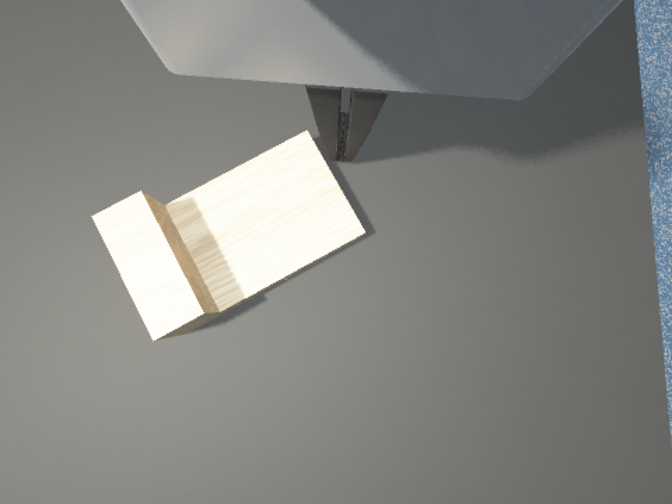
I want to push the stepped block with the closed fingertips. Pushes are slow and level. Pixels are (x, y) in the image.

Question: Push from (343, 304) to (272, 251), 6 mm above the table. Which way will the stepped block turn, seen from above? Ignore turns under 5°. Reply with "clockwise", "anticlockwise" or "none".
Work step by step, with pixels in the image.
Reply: In the image, it goes mostly left.
The center of mass is at (219, 242).
The push's line passes above the center of mass.
Pushing left, above the center of mass, turns it counterclockwise.
Answer: anticlockwise
